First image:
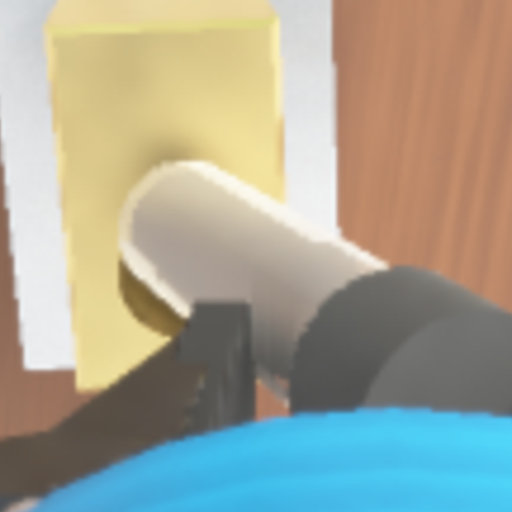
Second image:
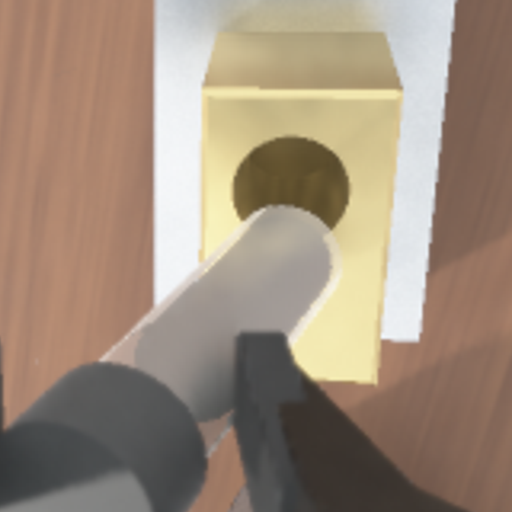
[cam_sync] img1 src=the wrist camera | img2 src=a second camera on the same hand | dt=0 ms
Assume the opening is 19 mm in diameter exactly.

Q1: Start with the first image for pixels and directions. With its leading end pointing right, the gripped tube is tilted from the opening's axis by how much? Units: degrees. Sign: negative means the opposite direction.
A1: -18

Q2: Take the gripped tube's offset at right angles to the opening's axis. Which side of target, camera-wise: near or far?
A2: Near.

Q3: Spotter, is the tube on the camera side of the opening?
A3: Yes
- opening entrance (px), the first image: [186, 276]
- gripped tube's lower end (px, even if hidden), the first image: [181, 224]
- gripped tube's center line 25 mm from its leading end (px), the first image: [250, 273]
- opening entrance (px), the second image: [290, 192]
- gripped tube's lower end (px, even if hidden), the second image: [288, 256]
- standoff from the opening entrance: 5.2 mm
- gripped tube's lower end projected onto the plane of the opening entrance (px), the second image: [288, 243]
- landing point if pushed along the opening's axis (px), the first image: [180, 214]

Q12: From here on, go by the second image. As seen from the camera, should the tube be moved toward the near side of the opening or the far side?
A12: near

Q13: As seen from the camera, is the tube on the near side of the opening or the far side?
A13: far
